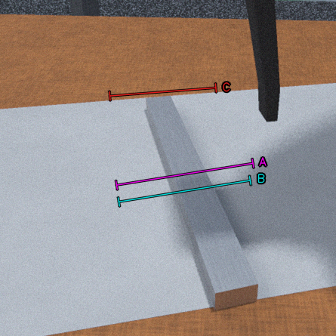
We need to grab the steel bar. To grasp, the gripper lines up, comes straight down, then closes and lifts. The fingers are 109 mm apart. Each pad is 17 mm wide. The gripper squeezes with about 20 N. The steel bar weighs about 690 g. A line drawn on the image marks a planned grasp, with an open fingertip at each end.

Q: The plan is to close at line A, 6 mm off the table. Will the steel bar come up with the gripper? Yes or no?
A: Yes
